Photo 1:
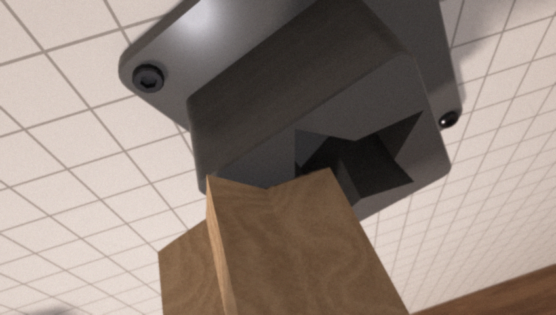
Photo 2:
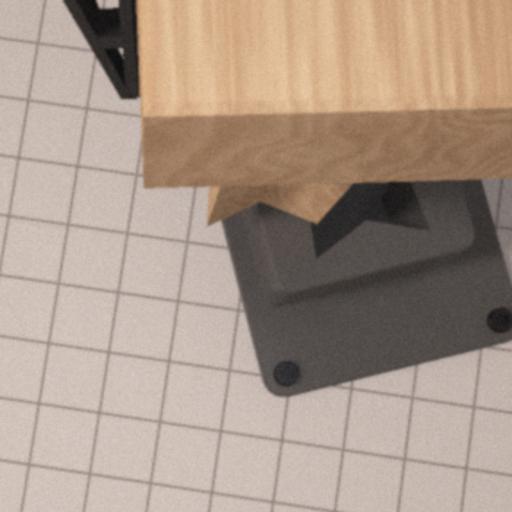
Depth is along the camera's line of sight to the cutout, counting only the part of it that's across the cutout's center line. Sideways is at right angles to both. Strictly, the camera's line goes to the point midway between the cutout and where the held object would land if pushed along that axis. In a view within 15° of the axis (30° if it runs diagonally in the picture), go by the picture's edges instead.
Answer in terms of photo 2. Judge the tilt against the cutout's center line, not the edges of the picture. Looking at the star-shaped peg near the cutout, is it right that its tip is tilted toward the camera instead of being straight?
Yes

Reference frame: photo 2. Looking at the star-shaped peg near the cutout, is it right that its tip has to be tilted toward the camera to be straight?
No

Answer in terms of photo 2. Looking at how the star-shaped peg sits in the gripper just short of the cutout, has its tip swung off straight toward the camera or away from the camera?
Its tip has swung 2° toward the camera.

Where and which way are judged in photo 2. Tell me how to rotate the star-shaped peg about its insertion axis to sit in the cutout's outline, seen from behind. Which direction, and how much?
Counterclockwise, 12 degrees

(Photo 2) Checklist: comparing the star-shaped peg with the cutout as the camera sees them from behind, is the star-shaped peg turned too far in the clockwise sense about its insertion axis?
Yes

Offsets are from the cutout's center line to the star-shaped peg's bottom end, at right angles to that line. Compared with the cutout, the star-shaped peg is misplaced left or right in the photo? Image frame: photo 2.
Left

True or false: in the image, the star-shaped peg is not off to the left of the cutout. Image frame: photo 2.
False

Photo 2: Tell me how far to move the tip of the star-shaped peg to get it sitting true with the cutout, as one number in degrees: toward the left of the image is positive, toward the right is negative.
-2°

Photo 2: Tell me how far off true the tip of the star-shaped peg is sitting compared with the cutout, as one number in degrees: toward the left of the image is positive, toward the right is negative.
2°
